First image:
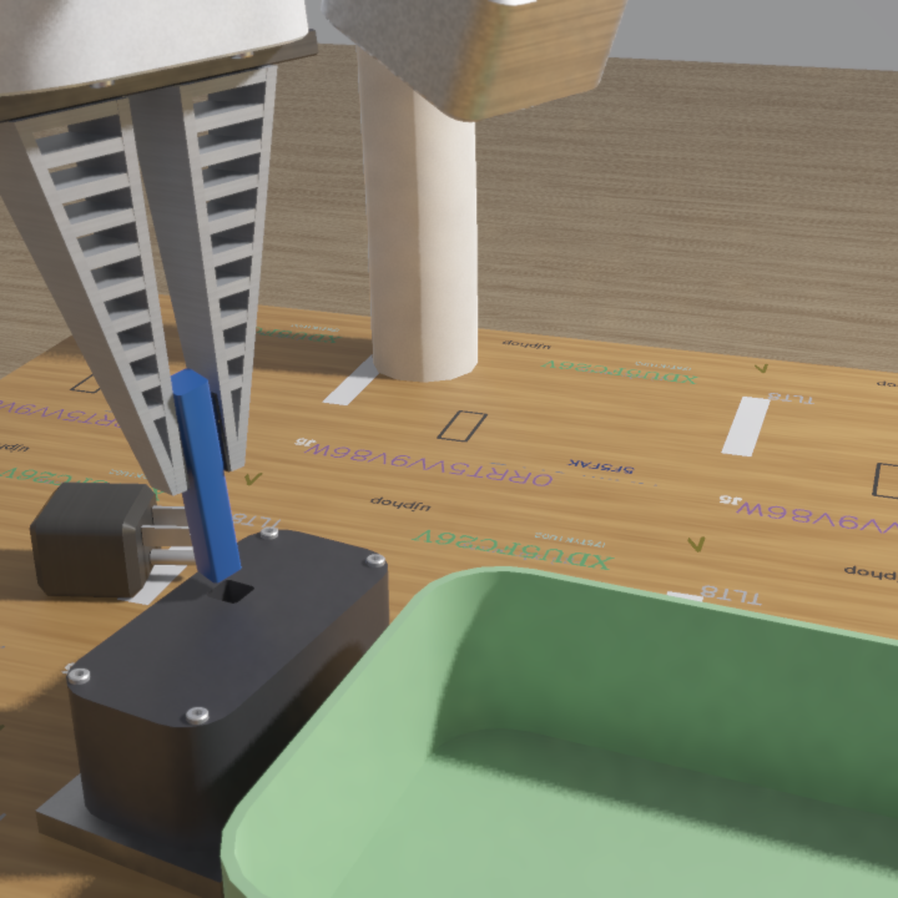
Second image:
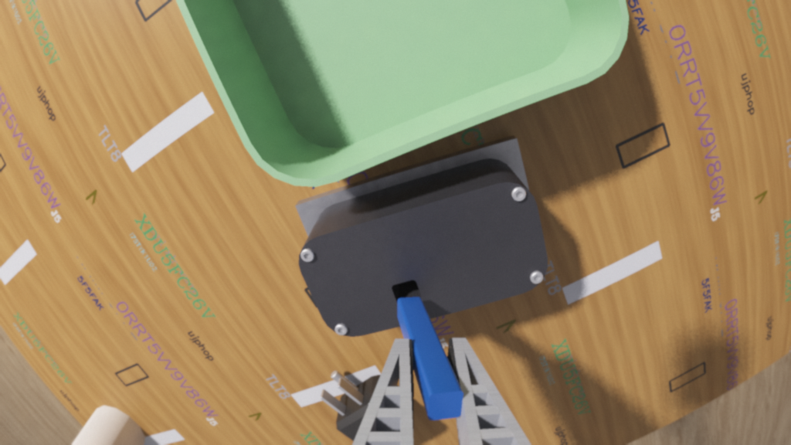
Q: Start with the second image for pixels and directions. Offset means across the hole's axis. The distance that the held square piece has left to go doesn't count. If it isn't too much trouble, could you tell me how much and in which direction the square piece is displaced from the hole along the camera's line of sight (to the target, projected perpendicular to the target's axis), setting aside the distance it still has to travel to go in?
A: 2.8 mm away from the camera

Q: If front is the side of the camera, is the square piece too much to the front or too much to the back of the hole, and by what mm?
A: Too much to the back, 2.8 mm.

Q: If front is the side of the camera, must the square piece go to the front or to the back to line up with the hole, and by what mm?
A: To the front, 2.8 mm.

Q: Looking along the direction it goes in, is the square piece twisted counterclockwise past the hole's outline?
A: No.

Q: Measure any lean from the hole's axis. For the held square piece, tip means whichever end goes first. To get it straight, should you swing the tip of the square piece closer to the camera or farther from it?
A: closer

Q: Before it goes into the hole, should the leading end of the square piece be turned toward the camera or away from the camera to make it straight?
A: toward

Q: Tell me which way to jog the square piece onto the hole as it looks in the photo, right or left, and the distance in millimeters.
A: Left, 1.0 millimeters

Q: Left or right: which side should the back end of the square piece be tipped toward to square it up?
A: Left
